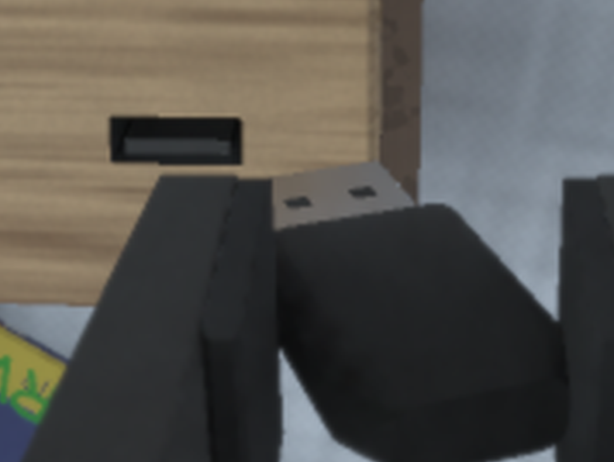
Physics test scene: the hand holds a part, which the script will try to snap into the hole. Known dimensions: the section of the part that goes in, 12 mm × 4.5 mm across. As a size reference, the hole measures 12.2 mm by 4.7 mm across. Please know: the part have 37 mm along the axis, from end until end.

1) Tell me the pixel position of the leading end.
(309,194)

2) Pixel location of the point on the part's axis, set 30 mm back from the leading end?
(444,377)

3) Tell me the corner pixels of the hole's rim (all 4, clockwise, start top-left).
(107,115), (242,117), (243,166), (110,163)

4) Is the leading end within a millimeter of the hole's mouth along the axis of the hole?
No

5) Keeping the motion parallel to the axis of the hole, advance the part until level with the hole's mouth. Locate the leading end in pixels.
(318,135)

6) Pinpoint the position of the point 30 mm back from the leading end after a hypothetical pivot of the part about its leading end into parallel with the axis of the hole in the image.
(281,389)

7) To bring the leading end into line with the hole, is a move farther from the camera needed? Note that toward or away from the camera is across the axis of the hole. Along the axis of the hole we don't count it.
Yes

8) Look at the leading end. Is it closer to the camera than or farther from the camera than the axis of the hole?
Closer

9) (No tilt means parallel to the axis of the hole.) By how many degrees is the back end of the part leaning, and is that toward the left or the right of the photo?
20°, toward the right.

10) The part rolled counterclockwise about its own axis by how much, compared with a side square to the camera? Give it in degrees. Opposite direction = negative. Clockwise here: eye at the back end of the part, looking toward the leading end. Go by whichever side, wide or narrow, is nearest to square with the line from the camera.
-31
